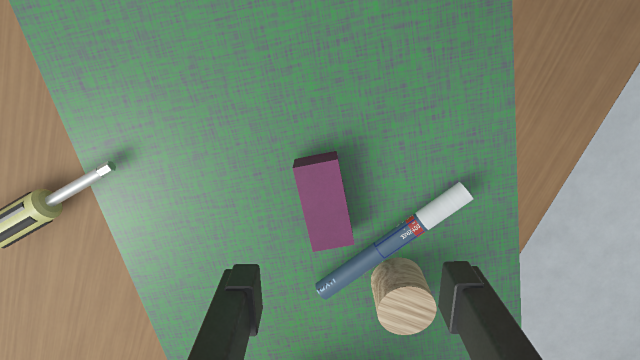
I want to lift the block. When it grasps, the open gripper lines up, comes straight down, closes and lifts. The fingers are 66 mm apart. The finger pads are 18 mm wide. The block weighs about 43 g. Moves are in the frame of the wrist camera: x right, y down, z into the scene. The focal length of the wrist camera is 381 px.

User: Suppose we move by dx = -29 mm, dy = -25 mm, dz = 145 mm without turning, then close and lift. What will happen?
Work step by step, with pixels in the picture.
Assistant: Open fingertips: [252, 199] and [340, 197]
Their height above the table: 8 mm
Way in: a finger hits the block at [342, 192].
Answer: A finger hits the block on the way in.
